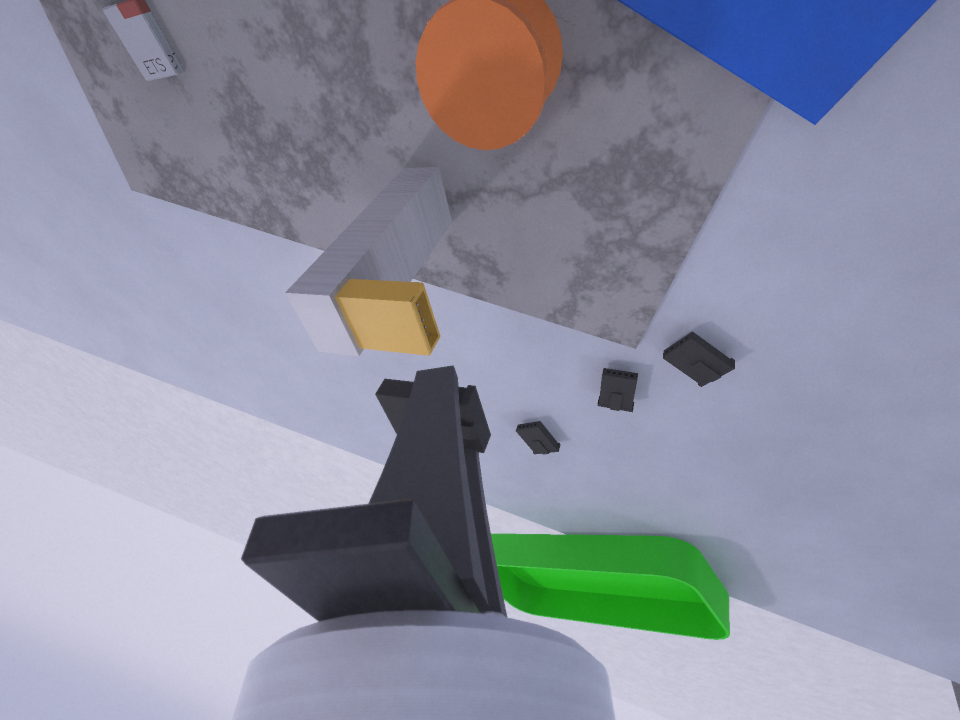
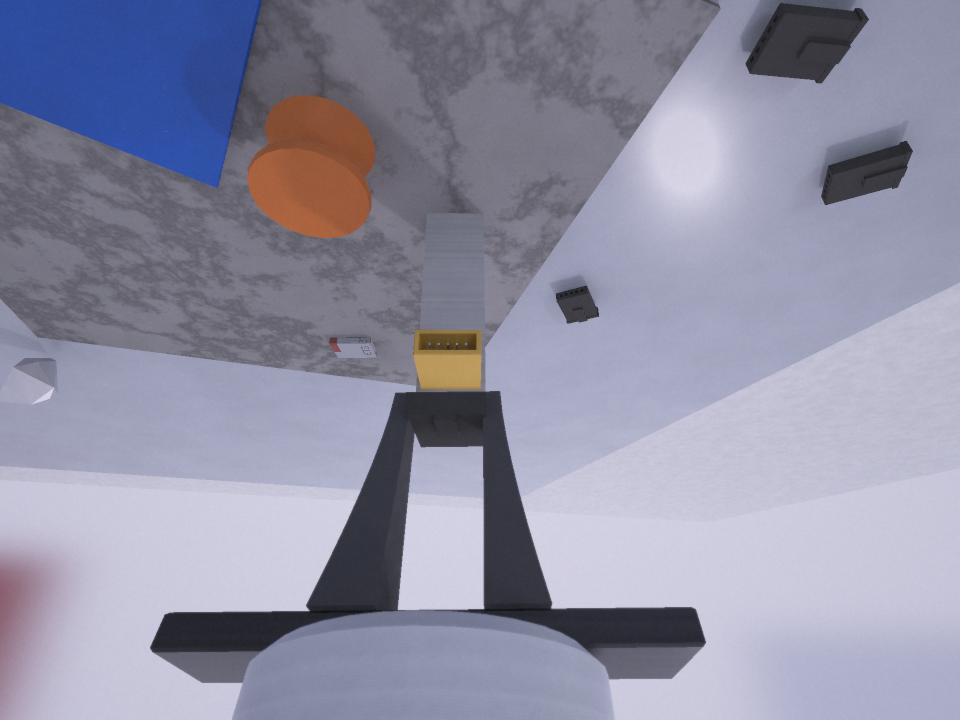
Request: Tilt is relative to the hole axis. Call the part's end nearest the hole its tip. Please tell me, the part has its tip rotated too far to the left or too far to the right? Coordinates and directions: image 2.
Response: Too far to the right.

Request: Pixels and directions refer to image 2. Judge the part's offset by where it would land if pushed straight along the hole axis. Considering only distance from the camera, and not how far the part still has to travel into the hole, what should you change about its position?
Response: Move it farther from the camera

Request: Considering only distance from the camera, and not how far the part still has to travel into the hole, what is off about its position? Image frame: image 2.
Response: It is too close to the camera
